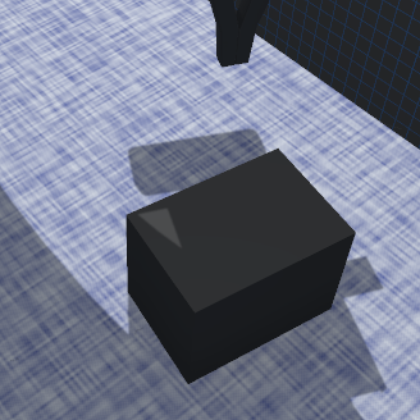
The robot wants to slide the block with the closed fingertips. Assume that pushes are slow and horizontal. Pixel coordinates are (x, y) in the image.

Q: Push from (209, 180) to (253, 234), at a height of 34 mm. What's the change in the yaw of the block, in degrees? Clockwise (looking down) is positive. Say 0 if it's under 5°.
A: 21

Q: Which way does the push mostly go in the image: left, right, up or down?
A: down
